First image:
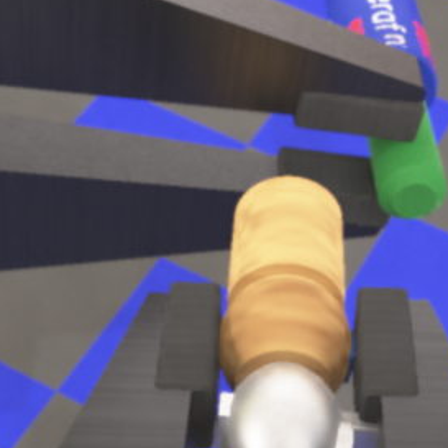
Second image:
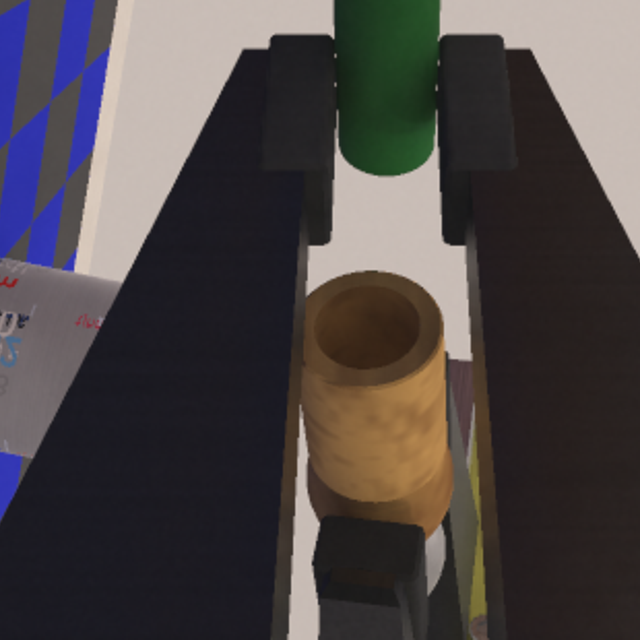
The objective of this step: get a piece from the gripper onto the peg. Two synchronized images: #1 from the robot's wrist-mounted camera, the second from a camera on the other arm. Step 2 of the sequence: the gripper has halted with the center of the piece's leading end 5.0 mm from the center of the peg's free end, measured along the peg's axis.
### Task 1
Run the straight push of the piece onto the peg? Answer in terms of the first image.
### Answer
Not yet. Swing the piece's tail end 4° right and 4° farther from the camera, pivoting on its leading end. Move the piece 18.8 mm right and 4.7 mm farther from the camera. Then guide it straight on.
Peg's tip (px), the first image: (414, 201)
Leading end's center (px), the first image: (288, 220)
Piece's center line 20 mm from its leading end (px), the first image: (285, 312)
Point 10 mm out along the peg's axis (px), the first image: (424, 245)
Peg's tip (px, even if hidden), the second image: (386, 152)
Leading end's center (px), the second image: (367, 326)
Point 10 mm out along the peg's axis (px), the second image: (386, 211)
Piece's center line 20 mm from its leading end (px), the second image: (377, 442)
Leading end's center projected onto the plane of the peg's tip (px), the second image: (366, 296)
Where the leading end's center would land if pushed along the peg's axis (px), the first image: (286, 198)
